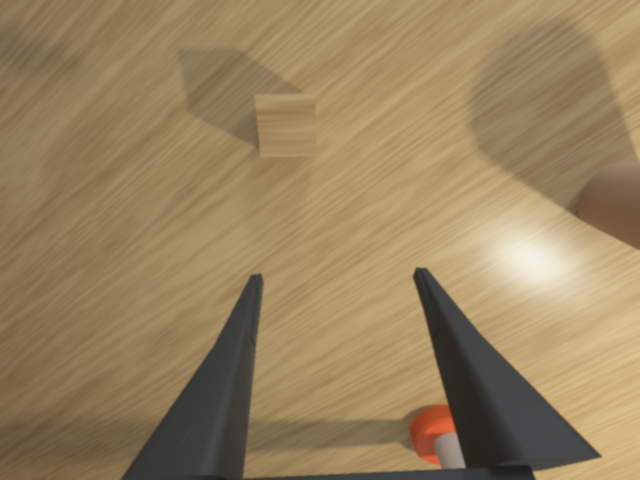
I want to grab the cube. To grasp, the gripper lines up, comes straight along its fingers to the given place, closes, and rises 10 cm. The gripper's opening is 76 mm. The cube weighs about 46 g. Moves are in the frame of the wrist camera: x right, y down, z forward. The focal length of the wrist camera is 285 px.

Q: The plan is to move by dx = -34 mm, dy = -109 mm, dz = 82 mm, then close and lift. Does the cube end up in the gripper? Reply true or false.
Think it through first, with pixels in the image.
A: Open fingertips: (240, 126) and (336, 122)
Their height above the table: 23 mm
Way in: clear.
The fingers overlap it by 24 mm from their tips.
Width at the pads: 42 mm
Once gripped, the pads press on it head-on.
Weight: about 46 g
Center of mass: (289, 126)
The pads can hold that.
Answer: true
